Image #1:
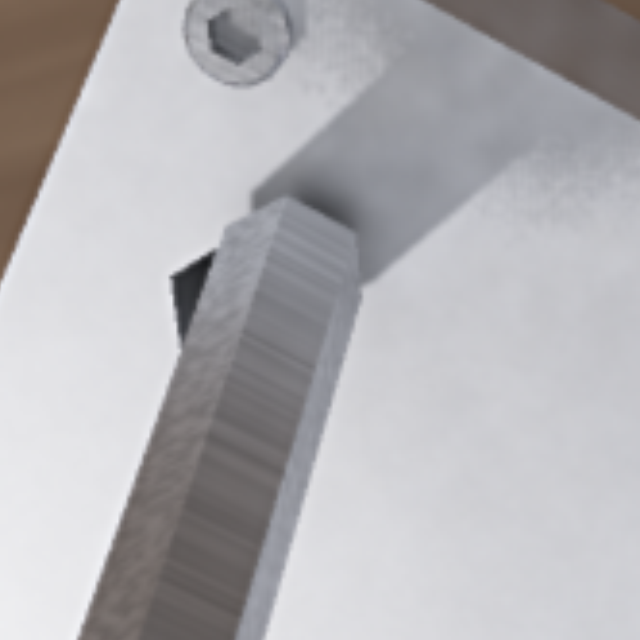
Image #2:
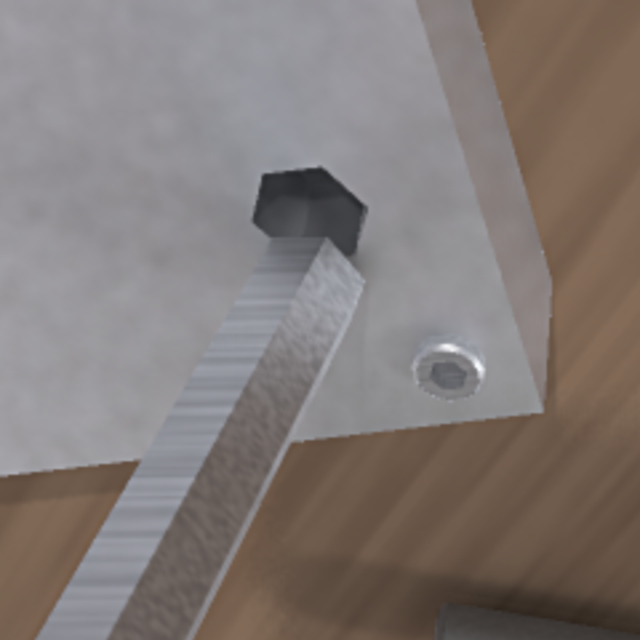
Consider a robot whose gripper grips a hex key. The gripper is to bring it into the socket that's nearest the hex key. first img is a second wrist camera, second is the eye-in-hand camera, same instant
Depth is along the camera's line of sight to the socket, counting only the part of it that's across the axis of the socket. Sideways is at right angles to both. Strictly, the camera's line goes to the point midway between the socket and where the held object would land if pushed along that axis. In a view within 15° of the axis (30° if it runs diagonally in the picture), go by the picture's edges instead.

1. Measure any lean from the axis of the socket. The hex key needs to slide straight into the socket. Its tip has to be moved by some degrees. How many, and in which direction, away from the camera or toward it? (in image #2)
7 degrees, toward the camera.

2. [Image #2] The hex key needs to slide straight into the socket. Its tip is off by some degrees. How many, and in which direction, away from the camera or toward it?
7 degrees, away from the camera.

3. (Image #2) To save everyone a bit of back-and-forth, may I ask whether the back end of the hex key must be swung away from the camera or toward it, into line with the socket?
Away

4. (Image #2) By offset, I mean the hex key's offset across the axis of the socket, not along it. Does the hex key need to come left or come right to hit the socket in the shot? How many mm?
Left, 1 mm

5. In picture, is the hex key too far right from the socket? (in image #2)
Yes

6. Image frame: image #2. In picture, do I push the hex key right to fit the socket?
No

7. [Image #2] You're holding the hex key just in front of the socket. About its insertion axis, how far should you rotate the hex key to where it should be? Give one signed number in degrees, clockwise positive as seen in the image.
-3°

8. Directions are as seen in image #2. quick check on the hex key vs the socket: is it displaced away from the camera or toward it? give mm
away from the camera, 4 mm

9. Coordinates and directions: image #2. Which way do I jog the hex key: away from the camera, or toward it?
toward

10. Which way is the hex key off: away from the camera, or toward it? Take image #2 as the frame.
away

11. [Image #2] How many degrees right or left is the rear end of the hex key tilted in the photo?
9° left.
